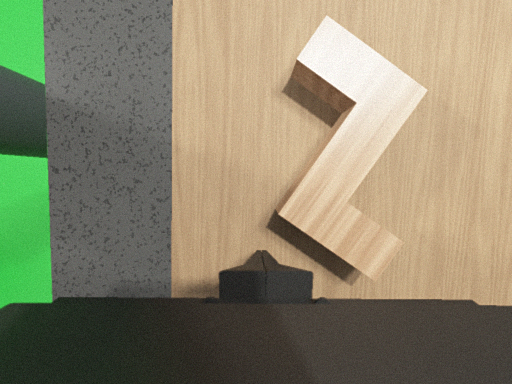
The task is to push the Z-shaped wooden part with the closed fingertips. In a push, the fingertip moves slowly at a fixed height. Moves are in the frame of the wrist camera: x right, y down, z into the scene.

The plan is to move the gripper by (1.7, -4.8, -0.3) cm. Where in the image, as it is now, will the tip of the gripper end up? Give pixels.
(294, 167)

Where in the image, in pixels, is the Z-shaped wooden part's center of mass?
(344, 154)

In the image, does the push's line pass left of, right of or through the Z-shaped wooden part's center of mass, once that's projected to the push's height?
Left of it

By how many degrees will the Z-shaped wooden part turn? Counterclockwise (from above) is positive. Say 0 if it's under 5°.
-16

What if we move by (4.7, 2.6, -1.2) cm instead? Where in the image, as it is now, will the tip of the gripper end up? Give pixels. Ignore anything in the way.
(358, 316)
